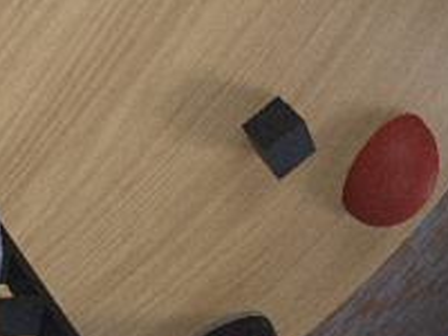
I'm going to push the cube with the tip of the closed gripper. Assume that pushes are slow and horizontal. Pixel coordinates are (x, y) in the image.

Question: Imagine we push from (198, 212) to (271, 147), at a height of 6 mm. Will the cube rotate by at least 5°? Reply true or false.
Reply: true
